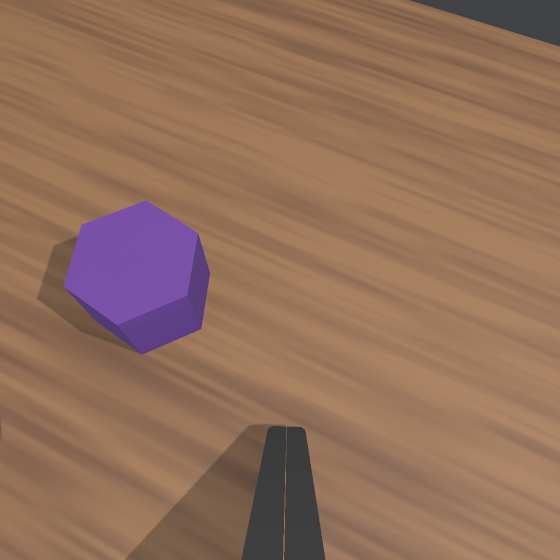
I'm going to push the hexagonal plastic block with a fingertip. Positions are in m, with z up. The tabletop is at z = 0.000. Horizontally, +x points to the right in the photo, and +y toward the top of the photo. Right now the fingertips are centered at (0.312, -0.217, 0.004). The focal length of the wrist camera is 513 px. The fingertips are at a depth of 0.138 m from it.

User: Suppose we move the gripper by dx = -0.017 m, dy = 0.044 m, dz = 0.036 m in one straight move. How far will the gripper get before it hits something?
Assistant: All the way
